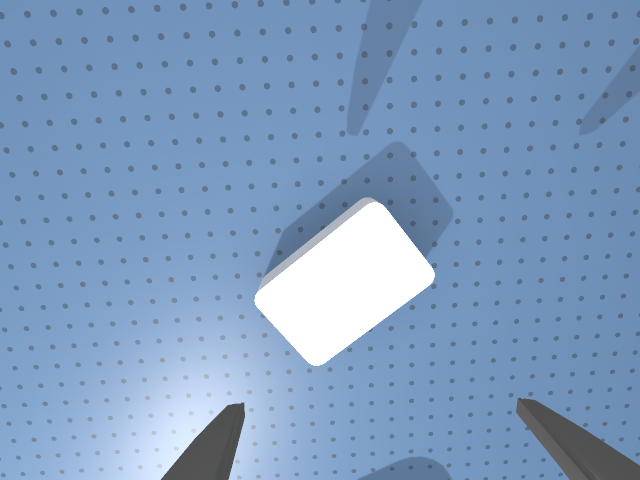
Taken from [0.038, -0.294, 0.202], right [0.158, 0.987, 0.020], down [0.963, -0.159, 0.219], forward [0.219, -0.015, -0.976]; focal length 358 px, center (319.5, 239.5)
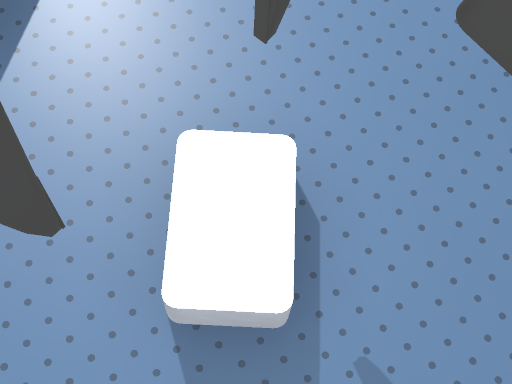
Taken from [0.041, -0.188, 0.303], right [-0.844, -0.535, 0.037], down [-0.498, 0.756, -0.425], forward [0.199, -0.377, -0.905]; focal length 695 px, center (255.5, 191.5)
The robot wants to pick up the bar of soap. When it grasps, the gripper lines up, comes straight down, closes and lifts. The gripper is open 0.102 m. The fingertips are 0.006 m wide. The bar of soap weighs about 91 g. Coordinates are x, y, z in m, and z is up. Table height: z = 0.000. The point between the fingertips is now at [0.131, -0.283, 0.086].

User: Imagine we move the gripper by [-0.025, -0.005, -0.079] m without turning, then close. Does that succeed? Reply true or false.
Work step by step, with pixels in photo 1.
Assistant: Open fingertips: [252, 278] and [429, 276]
Their height above the table: 0.006 m
Way in: clear.
The fingers overlap it by 0.018 m from their tips.
Width at the pads: 0.092 m
Once gripped, the pads press on it about 25° from head-on.
Weight: about 91 g
Center of mass: [342, 280], 0.000 m horizontally from the middle of where it's gripped
The pads can hold that.
Answer: true
